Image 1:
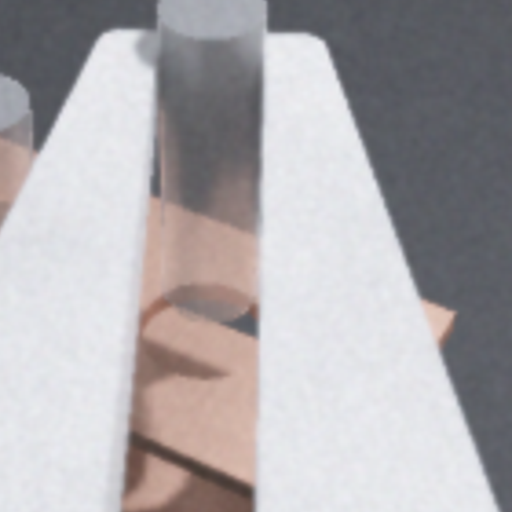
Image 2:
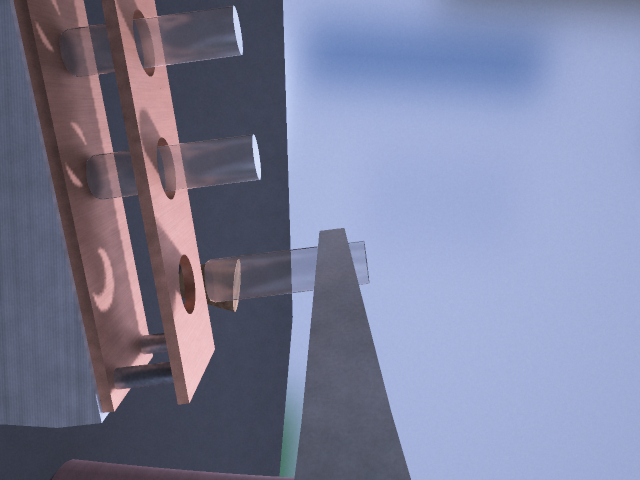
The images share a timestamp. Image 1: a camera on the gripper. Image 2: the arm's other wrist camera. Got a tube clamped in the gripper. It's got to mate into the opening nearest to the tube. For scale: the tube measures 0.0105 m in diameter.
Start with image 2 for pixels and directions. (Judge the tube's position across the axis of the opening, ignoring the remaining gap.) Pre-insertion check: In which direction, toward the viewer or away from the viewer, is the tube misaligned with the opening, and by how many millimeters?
Away from the viewer, 1.0 mm

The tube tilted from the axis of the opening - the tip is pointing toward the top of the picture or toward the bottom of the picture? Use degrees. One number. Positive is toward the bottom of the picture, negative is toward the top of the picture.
0

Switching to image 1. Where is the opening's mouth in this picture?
(204, 329)

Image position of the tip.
(210, 292)

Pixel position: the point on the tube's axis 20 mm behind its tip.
(211, 152)

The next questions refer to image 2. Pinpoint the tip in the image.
(209, 281)

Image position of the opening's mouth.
(187, 284)

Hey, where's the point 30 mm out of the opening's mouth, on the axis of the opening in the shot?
(311, 269)

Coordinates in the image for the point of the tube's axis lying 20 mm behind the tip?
(291, 271)

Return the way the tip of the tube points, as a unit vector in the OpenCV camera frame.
[-0.99, 0.12, 0.04]

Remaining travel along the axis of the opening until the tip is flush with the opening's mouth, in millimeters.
5.1 mm

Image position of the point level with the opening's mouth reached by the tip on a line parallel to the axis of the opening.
(188, 283)

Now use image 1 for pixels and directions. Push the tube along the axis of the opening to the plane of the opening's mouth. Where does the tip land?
(209, 324)

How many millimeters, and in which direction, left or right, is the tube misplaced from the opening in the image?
0.6 mm, right

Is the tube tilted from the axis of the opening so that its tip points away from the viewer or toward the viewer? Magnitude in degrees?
0°
